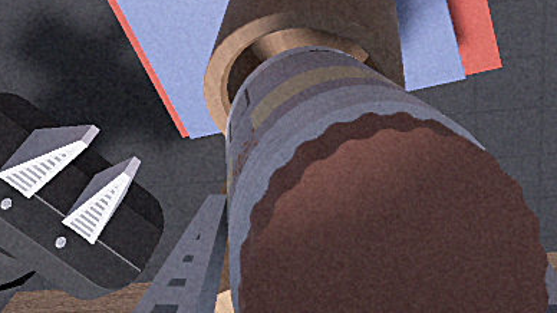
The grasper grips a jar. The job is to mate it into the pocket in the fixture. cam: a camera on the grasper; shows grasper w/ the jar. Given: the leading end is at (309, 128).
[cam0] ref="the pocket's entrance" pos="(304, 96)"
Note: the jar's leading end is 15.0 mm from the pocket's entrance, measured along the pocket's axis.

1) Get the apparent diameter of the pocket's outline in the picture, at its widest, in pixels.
157 px

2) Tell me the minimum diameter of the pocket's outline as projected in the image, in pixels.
121 px

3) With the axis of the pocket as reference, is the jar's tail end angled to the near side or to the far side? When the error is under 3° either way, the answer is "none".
near side

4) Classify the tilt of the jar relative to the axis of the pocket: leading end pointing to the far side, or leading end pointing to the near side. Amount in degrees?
far side, 32°

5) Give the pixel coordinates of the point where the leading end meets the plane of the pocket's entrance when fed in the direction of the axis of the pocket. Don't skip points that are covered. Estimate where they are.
(311, 96)

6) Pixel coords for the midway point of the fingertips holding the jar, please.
(356, 208)

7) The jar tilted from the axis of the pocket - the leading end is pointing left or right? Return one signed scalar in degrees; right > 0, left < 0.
-9

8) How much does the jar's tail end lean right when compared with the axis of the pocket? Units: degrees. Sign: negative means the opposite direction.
+9

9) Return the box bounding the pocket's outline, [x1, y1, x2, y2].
[225, 32, 382, 153]
